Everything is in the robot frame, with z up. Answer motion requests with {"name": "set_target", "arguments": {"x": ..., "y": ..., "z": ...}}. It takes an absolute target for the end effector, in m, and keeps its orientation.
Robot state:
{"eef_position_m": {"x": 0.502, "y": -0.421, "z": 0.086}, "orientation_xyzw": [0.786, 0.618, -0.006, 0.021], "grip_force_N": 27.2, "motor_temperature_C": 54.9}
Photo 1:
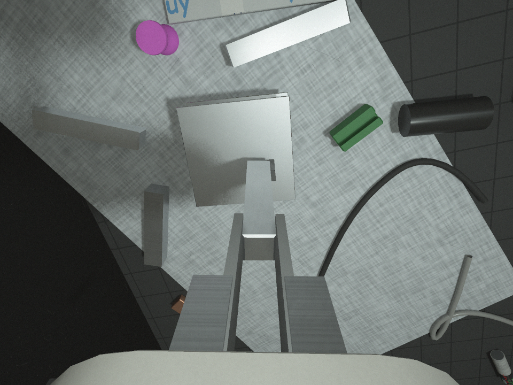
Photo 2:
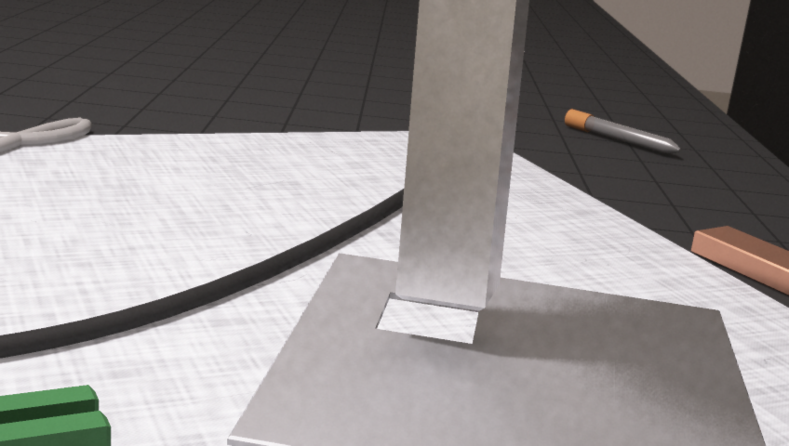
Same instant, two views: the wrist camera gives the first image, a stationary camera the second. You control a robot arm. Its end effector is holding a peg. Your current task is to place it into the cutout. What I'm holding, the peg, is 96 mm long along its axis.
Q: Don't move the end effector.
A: {"name": "set_target", "arguments": {"x": 0.502, "y": -0.421, "z": 0.086}}
